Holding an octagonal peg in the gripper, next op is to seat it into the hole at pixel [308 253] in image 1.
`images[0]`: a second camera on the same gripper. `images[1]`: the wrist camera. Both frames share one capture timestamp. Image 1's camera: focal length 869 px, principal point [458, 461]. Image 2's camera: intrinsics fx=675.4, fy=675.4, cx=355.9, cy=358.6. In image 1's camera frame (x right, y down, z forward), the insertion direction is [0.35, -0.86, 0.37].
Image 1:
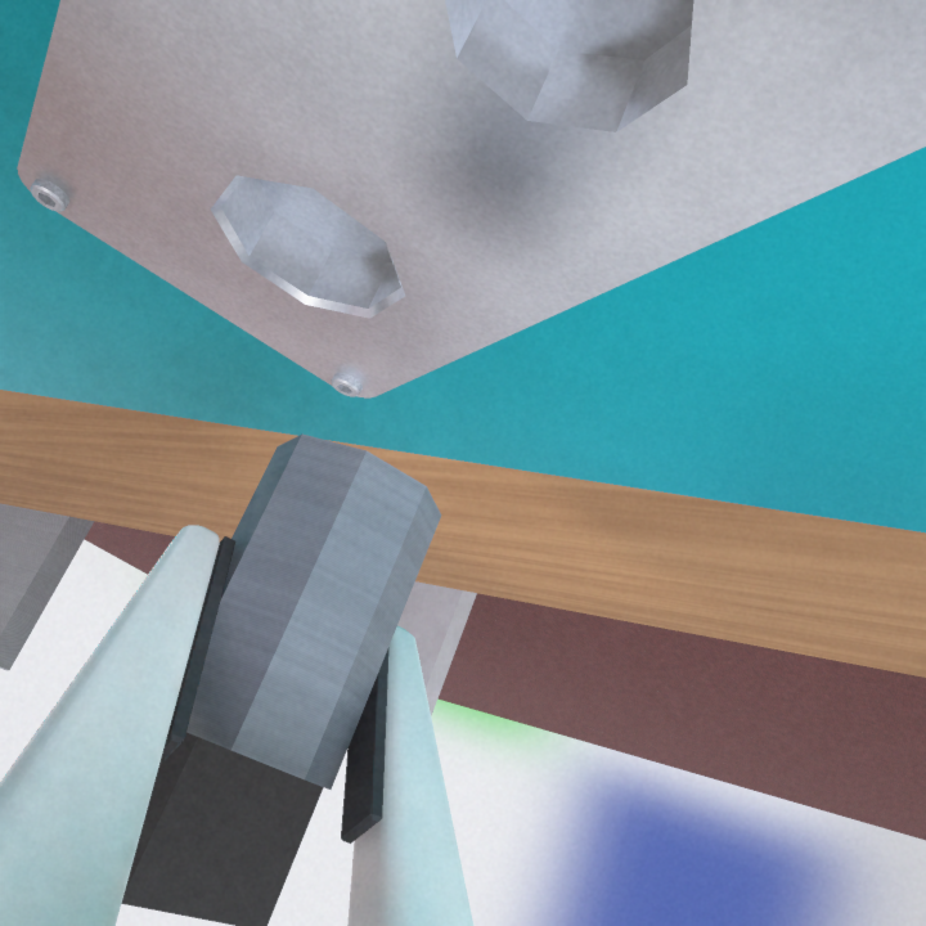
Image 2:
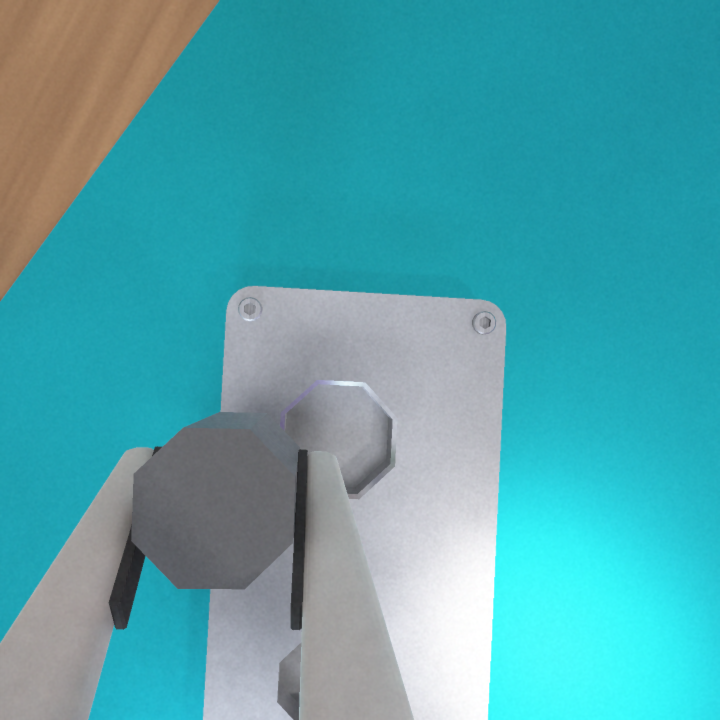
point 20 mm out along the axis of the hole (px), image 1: [245, 370]
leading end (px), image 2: [241, 469]
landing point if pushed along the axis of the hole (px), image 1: [431, 321]
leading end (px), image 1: [359, 481]

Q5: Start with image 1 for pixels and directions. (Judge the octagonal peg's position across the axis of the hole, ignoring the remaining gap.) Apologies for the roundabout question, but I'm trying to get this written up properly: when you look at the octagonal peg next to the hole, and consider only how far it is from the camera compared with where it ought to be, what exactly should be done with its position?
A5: Move it closer to the camera

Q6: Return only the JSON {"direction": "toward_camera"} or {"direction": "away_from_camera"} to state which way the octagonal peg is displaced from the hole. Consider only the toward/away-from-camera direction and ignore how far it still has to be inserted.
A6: {"direction": "away_from_camera"}
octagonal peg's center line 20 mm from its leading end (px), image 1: [297, 620]
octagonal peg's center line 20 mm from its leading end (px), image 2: [228, 487]
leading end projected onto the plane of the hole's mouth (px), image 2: [253, 453]
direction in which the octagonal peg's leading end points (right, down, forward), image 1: [0.35, -0.86, 0.37]
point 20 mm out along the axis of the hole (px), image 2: [342, 449]
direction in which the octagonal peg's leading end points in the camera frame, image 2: [-0.07, 0.02, 1.00]
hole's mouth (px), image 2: [338, 439]
